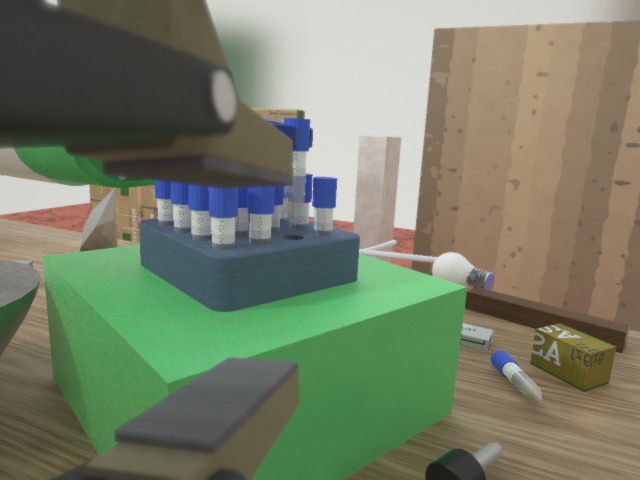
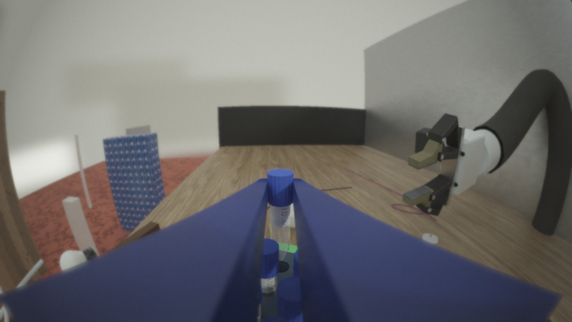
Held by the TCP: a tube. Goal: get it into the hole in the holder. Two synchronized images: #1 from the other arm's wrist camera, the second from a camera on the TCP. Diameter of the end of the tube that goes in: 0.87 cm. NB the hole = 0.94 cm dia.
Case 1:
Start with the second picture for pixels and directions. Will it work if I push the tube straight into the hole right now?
Yes. It's lined up and straight, so guide it straight in.
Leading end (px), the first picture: x=293, y=226
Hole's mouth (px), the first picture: x=293, y=237
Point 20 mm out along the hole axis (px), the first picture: x=294, y=191
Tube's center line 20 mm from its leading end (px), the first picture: x=295, y=180
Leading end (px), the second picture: x=280, y=259
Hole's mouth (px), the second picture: x=280, y=266
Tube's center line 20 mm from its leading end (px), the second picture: x=280, y=226
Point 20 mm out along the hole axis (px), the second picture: x=280, y=235
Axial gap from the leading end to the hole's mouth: 4.9 mm
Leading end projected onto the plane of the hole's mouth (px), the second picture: x=280, y=266
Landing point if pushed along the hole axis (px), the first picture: x=293, y=237
